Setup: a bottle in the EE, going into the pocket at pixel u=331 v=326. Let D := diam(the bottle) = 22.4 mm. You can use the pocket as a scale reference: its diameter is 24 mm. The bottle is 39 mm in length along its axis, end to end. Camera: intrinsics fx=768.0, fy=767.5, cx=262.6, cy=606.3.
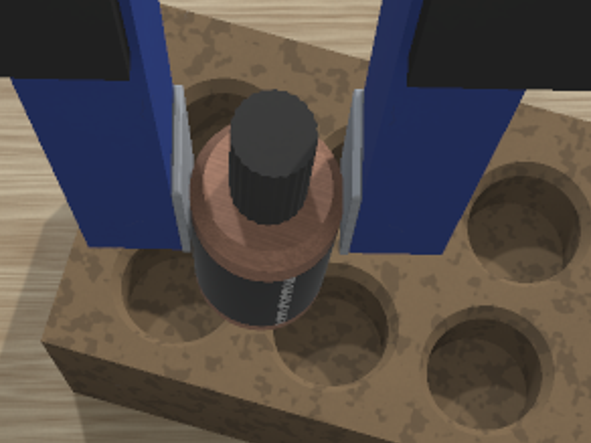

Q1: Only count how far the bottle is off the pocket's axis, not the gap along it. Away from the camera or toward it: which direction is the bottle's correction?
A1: Away from the camera.

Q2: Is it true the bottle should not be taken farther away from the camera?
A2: No

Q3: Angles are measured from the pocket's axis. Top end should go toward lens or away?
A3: away

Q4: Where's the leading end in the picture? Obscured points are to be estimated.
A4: (258, 271)

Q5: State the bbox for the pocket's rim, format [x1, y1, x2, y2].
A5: [273, 271, 389, 382]

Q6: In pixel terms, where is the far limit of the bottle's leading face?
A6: (264, 219)

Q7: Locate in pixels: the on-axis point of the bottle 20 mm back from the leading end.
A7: (265, 212)

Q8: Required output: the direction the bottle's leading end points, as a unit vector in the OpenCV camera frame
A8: [-0.05, 0.01, 1.00]

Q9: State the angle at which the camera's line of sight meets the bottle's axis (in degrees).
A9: 24.1

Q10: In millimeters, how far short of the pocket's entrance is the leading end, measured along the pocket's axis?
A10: 22.5 mm

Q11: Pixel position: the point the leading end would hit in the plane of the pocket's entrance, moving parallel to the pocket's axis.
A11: (258, 329)

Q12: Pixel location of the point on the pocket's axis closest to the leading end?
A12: (343, 268)
